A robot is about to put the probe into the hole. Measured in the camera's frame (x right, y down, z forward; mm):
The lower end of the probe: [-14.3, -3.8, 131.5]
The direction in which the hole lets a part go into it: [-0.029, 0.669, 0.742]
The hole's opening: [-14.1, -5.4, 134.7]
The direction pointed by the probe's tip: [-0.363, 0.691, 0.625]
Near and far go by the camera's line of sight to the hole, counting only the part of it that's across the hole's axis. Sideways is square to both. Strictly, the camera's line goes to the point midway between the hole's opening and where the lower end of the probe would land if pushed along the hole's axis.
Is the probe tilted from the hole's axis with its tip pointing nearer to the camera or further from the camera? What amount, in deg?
Nearer, 3.2°

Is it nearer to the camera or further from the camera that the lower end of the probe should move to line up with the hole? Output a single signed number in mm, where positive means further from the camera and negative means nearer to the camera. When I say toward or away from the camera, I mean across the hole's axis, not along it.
3.3

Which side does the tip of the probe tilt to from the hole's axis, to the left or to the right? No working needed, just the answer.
Left

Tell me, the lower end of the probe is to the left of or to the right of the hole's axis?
Left
